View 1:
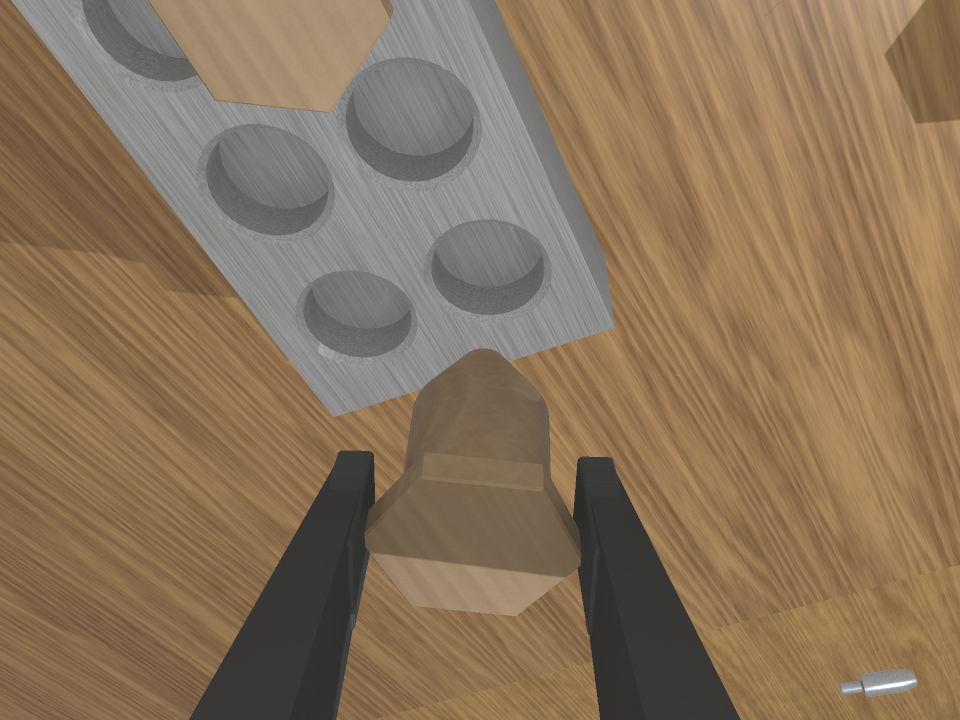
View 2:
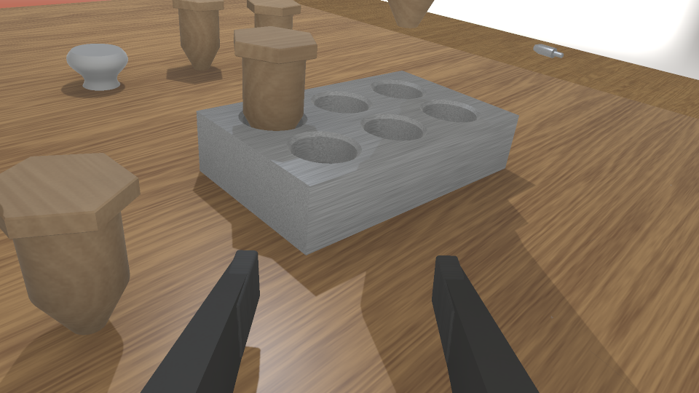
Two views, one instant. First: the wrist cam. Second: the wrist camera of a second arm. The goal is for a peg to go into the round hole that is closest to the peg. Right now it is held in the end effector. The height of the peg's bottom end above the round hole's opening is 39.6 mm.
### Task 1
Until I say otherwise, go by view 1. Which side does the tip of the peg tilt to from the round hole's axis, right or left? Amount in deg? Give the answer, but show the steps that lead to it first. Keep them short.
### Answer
Tip at (483, 367)
50 mm back along its center line: (474, 521)
If it were straight, that would be at (477, 529)
The difference has a component of 3.9 px left
At about 4.9 px/mm, that's 3.9 / 4.9 = 0.8 mm
Its back end leans asin(0.8 / 50) = 1° that way, so its tip points right
Final answer: 1° right
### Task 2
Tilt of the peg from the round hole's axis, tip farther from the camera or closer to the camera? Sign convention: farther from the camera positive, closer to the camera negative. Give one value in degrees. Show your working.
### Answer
If it were straight, the peg would be seen about 41° from end-on
It's seen about 39° from end-on
Its back end leans 41 - 39 = 2° closer to the camera, so its tip points farther from the camera
Final answer: 2
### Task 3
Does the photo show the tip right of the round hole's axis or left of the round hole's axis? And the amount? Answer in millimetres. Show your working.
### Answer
Tip at (483, 367), round hole at (487, 274)
Gap along the axis ≈ 39.6 mm
Pushed straight in, it lands at (487, 274)
Its miss has a component of 0.4 px left
Scale that way ≈ 3.56 px/mm
Offset = 0.4 / 3.56 = 0.1 mm
Final answer: 0.1 mm left
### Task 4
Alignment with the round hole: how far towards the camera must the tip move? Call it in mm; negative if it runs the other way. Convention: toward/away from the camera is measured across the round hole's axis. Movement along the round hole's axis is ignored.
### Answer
0.1
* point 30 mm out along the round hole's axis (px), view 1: (485, 342)
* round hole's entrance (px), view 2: (398, 88)
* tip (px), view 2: (407, 25)
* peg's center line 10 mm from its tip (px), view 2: (409, 8)
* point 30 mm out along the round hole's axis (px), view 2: (405, 41)
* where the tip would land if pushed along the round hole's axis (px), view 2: (398, 88)
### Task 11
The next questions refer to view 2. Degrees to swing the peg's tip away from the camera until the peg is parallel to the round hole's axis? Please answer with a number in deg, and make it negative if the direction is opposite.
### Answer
-2
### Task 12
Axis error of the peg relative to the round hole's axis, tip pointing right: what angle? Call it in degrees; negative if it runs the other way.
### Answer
2
